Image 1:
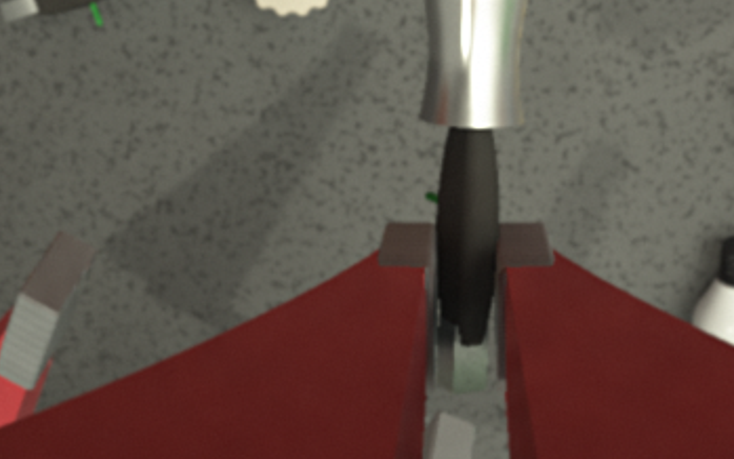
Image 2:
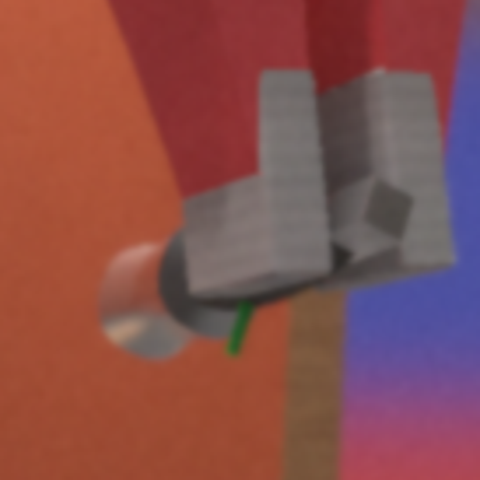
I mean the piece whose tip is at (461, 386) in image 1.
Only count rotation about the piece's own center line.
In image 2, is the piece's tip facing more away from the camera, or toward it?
Toward
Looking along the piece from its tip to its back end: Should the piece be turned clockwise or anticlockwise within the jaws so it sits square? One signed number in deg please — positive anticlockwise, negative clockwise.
+27.6
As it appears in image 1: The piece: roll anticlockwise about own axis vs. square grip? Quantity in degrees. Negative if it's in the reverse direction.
+27.6
